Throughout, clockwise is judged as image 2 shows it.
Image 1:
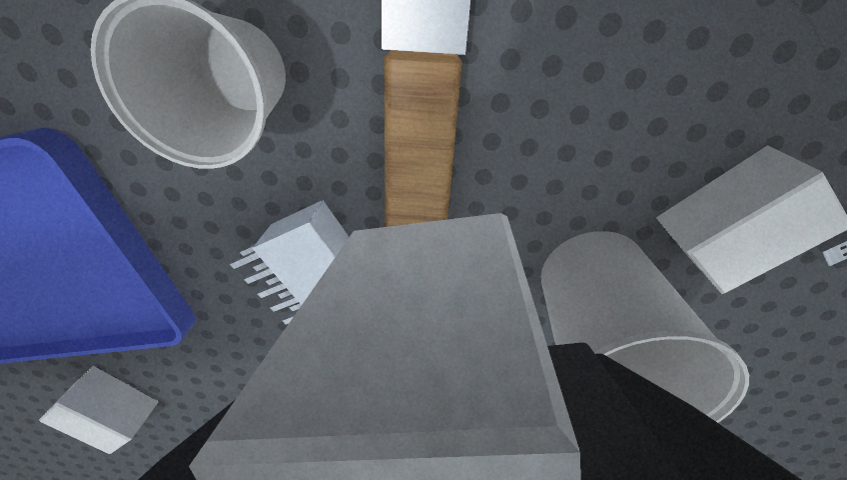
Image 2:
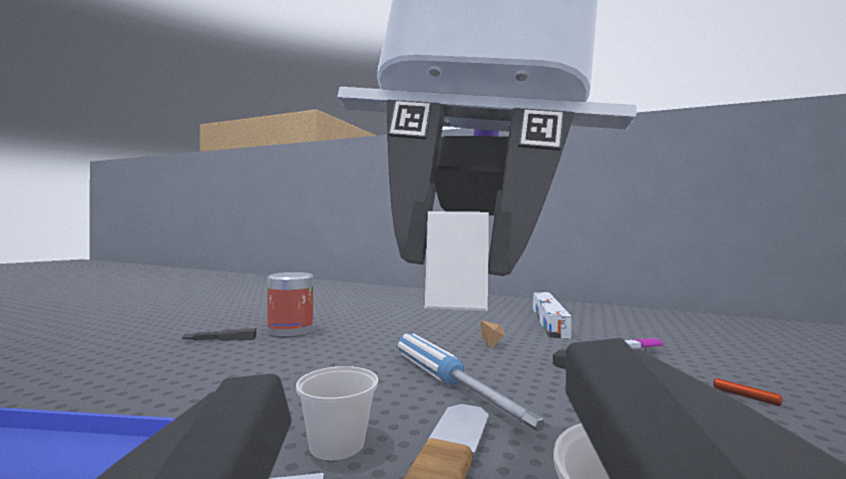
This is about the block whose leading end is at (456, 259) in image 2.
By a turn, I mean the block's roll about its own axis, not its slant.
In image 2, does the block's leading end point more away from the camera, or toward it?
Toward
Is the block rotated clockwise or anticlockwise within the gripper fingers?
Anticlockwise
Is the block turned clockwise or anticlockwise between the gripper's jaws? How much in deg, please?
Anticlockwise, 7°
